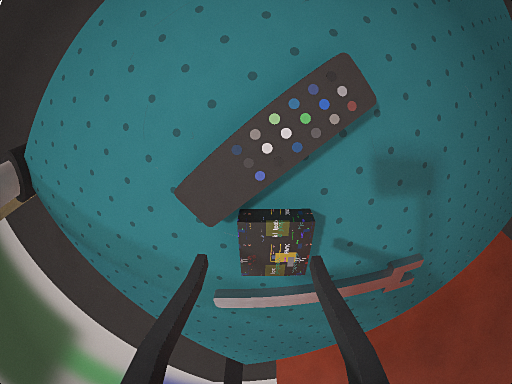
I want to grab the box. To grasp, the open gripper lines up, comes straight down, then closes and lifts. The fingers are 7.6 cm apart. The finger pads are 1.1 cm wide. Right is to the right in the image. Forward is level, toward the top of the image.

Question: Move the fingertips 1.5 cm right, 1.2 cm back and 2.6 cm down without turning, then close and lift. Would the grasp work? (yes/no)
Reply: yes

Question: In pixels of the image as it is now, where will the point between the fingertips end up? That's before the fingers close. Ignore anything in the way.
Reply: [276, 250]
